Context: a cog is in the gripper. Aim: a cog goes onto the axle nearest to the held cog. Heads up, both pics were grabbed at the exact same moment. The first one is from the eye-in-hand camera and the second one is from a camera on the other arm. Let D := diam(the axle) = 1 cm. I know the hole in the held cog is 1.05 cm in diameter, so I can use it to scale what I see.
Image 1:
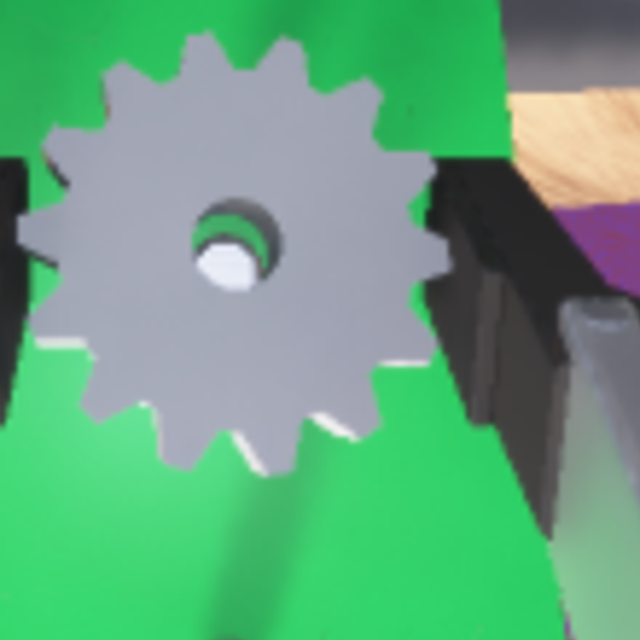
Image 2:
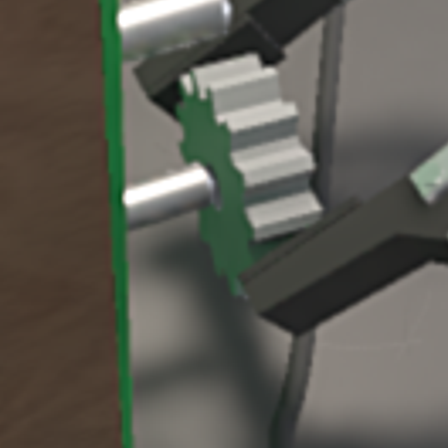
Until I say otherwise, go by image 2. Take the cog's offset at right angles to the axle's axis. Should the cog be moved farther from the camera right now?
No

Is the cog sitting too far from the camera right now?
Yes
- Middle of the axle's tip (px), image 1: [225, 272]
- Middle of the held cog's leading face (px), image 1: [225, 255]
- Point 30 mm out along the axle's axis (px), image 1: [241, 252]
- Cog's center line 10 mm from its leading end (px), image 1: [233, 246]
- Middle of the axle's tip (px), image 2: [207, 183]
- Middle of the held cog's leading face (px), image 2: [213, 186]
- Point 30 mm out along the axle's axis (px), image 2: [335, 143]
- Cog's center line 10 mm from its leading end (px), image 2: [256, 175]
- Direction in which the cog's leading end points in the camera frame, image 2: [-0.96, 0.26, -0.09]
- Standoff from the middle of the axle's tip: 1.4 mm
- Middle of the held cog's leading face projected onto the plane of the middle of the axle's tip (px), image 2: [207, 188]
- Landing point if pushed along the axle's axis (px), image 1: [224, 256]
